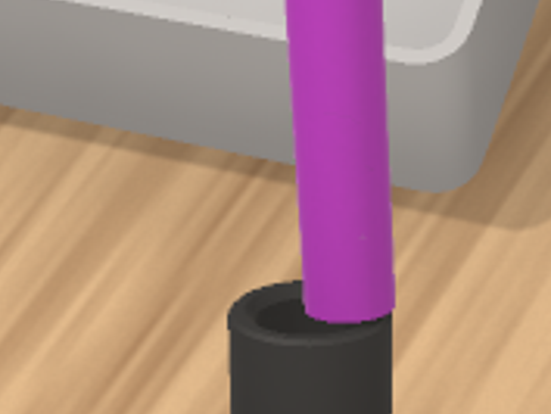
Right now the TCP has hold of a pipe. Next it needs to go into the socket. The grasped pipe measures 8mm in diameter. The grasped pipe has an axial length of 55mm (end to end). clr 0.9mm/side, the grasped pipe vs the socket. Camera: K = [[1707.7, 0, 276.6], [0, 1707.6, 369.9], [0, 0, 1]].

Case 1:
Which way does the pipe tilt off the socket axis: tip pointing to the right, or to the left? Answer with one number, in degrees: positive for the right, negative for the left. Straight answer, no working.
3

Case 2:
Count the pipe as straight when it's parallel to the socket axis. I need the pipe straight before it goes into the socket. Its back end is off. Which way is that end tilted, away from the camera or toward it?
Away from the camera.

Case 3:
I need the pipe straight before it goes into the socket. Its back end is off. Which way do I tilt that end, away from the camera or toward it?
Toward the camera.
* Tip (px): x=350, y=306
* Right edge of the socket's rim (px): x=364, y=308
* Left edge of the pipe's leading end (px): x=304, y=308
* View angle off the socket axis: 67°
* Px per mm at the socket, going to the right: 11.3
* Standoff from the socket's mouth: 0 mm
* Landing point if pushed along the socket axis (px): x=350, y=310
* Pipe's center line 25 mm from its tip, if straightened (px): x=349, y=23
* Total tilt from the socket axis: 4°
